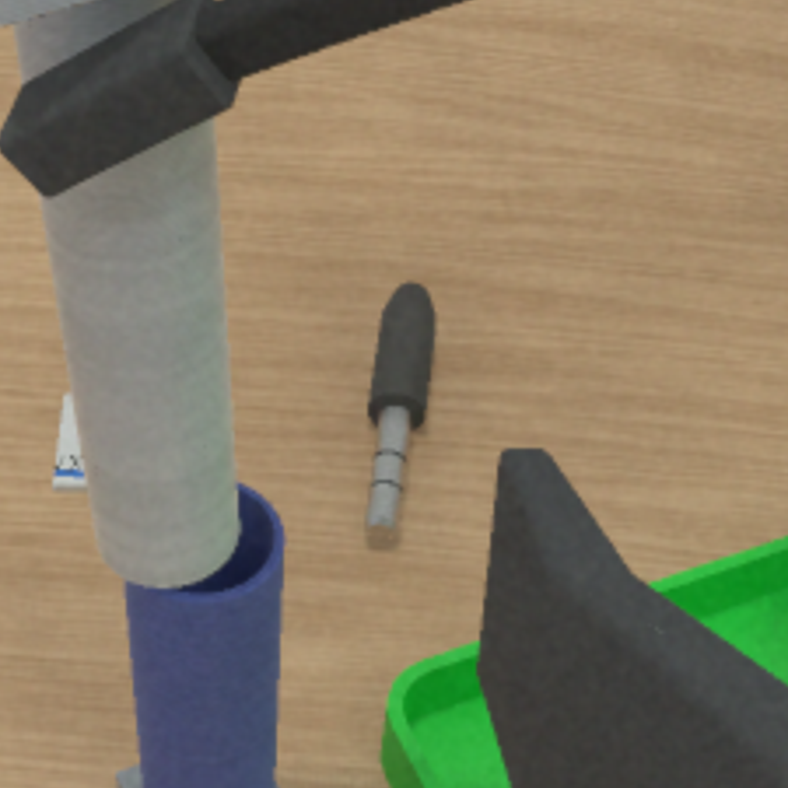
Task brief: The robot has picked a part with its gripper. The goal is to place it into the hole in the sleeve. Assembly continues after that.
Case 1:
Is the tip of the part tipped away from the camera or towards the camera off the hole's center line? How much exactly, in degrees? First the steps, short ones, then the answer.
If it were straight, the part would be seen about 39° from end-on
It's seen about 39° from end-on
Its top leans 39 - 39 = 0°
Answer: 0 degrees
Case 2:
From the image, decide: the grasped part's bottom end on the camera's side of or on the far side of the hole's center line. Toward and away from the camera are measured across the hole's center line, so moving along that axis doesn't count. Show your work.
Tip at (167, 530), hole at (202, 536)
Gap along the axis ≈ 5.4 mm
Pushed straight in, it lands at (168, 558)
Its miss has a component of 20.7 px towards the camera
Scale that way ≈ 6.43 px/mm
Offset = 20.7 / 6.43 = 3.2 mm
Answer: camera's side
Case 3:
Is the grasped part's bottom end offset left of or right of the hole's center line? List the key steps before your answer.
Tip at (167, 530), hole at (202, 536)
Gap along the axis ≈ 5.4 mm
Pushed straight in, it lands at (168, 558)
Its miss has a component of 34.8 px left
Scale that way ≈ 8.23 px/mm
Offset = 34.8 / 8.23 = 4.2 mm
Answer: left
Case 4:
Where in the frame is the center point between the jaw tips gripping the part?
(72, 54)
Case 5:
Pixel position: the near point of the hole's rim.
(205, 593)
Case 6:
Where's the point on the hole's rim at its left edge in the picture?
(130, 538)
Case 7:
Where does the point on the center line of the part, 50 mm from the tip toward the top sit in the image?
(130, 205)
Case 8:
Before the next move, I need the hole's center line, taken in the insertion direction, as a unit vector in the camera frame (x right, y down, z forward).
[-0.01, 0.55, 0.84]
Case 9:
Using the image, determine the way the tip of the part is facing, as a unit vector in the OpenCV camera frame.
[0.03, 0.54, 0.84]
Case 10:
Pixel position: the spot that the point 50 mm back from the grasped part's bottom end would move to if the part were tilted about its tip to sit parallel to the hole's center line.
(152, 203)
